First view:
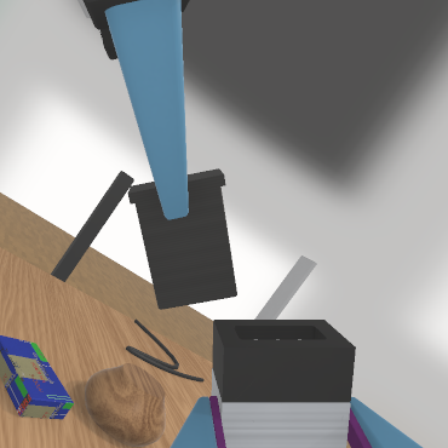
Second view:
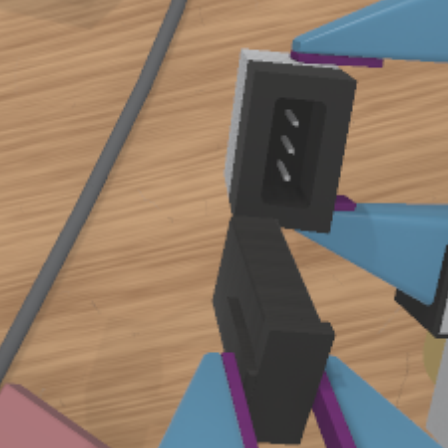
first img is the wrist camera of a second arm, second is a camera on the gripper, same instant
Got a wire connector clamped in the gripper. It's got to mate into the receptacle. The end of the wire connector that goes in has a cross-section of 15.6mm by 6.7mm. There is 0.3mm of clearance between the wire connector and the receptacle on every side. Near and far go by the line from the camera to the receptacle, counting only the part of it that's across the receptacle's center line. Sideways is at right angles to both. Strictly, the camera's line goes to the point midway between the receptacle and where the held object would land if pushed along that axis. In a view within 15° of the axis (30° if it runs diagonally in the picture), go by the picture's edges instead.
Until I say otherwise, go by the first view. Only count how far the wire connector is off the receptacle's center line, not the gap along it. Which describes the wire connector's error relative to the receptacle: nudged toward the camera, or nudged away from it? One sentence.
It's nudged away from the camera.

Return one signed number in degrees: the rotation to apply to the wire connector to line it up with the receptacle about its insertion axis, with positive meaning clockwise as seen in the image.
-2

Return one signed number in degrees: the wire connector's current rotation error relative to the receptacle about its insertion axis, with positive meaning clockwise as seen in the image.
2

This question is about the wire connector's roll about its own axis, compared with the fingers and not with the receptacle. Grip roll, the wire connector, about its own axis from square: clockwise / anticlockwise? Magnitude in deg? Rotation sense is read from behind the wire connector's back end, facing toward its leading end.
clockwise, 4 deg

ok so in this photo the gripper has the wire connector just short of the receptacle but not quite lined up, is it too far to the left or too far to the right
too far to the left

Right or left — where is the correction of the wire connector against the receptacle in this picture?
Right

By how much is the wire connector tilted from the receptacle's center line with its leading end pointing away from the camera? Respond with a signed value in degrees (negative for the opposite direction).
+10

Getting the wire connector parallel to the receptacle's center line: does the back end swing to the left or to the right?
right

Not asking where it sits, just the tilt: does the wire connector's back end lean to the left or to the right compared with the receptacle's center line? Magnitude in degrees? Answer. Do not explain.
left, 10 deg
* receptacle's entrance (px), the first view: [278, 332]
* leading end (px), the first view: [196, 296]
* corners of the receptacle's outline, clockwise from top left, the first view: [232, 325], [314, 325], [328, 339], [239, 339]
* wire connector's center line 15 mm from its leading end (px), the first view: [183, 225]
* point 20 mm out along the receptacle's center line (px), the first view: [284, 227]
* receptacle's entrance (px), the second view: [293, 154]
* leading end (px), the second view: [243, 261]
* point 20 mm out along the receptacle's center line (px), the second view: [319, 201]
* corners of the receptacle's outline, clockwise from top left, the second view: [275, 97], [328, 102], [309, 209], [259, 203]
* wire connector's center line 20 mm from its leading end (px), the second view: [277, 365]
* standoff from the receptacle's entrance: 5 mm
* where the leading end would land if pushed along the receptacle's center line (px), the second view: [240, 246]
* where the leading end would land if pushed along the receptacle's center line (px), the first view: [196, 322]
